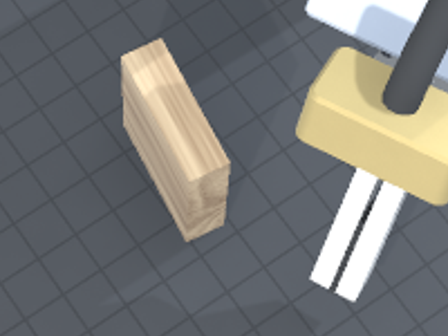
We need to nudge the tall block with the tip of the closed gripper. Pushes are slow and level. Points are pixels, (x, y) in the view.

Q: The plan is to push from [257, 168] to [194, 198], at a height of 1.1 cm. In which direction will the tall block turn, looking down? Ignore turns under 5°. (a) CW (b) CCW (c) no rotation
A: a
